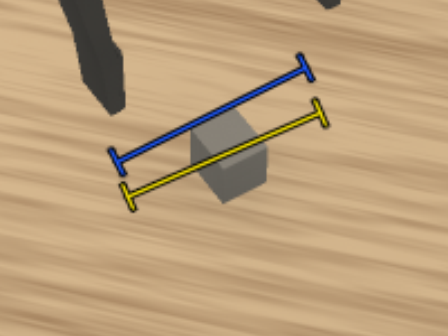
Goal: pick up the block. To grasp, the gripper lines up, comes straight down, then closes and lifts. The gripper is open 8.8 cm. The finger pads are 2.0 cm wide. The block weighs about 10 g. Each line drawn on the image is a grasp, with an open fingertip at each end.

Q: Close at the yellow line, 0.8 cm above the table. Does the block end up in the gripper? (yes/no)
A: yes
